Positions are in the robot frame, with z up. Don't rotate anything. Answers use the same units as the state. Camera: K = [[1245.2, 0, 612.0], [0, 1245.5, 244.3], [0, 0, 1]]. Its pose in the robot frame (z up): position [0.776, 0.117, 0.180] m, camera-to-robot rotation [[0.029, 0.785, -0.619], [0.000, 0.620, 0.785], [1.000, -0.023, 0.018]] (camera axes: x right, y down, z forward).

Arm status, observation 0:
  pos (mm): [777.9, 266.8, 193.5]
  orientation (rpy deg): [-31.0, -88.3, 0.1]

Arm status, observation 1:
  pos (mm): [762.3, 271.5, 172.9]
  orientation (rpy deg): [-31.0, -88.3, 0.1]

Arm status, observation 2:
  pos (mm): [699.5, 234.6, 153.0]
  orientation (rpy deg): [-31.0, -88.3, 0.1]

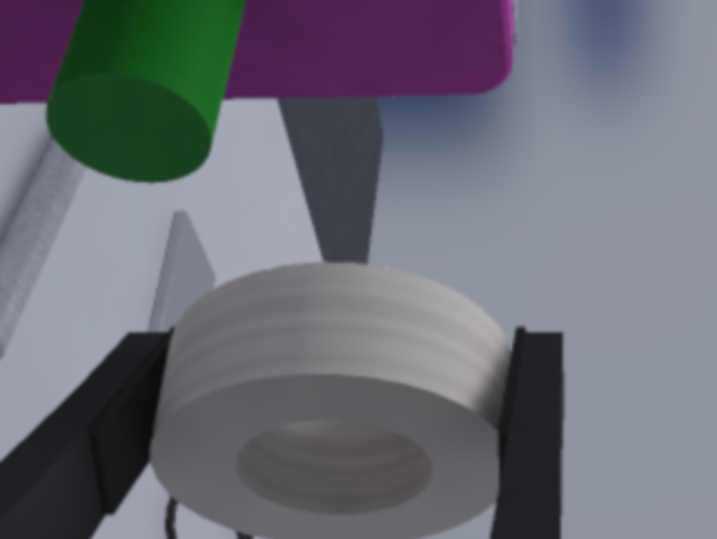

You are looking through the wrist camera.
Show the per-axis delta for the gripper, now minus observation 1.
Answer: [-62.8, -36.9, -19.9]
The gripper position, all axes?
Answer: [699.5, 234.6, 153.0]
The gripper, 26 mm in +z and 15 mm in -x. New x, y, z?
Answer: [684.5, 234.6, 179.0]
